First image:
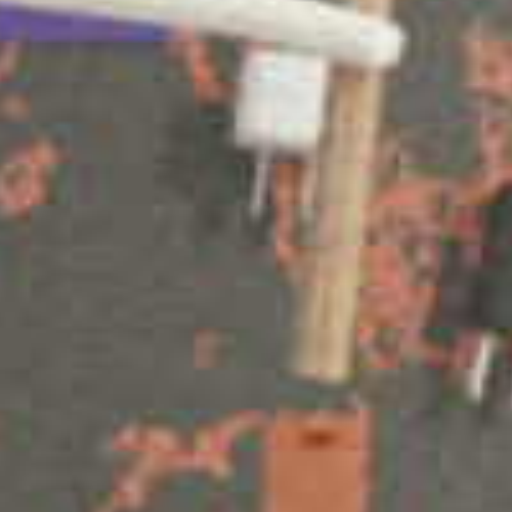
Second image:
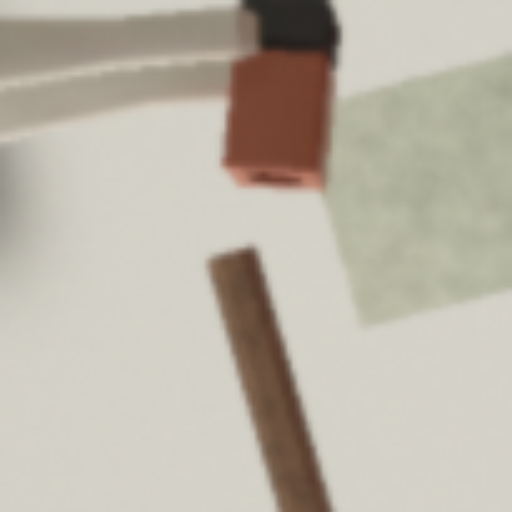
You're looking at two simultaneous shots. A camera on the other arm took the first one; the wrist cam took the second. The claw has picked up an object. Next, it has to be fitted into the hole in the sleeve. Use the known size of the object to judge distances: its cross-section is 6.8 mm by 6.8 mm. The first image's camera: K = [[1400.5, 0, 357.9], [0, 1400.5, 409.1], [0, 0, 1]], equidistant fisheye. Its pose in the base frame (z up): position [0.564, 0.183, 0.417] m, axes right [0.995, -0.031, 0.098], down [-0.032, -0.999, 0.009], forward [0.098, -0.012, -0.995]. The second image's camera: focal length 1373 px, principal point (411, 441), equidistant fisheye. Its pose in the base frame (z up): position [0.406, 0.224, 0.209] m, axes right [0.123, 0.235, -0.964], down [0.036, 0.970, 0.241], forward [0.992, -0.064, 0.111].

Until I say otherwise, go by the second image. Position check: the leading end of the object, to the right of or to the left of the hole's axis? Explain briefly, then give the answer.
Tip at (231, 252), hole at (275, 179)
Gap along the axis ≈ 9.7 mm
Pushed straight in, it lands at (238, 179)
Its miss has a component of 37.0 px to the left
Scale that way ≈ 7.71 px/mm
Offset = 37.0 / 7.71 = 4.8 mm
Final answer: Left

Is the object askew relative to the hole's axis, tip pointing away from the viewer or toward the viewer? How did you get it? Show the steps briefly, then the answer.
If it were straight, the object would be seen about 81° from end-on
It's seen about 85° from end-on
Its tail end leans 85 - 81 = 4° away from the viewer, so its tip points toward the viewer
Final answer: Toward

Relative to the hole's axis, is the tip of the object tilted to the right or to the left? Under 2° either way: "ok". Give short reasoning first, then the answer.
Tip at (231, 252)
30 mm back along its center line: (296, 477)
If it were straight, that would be at (211, 487)
The difference has a component of 84.0 px to the right
At about 7.75 px/mm, that's 84.0 / 7.75 = 10.8 mm
Its tail end leans asin(10.8 / 30) = 21° that way, so its tip points to the left
Final answer: Left

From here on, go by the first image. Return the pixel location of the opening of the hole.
(311, 438)

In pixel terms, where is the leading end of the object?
(317, 378)

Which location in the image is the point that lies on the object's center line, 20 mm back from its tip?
(336, 219)

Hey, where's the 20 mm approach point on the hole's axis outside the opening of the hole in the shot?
(309, 287)

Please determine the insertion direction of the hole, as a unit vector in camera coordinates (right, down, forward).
[0.00, 0.95, 0.32]

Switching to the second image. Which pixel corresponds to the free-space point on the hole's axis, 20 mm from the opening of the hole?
(261, 334)

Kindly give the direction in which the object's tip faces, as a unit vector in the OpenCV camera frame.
[-0.28, -0.96, -0.08]

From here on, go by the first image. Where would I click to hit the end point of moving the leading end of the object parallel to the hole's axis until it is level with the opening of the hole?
(317, 452)
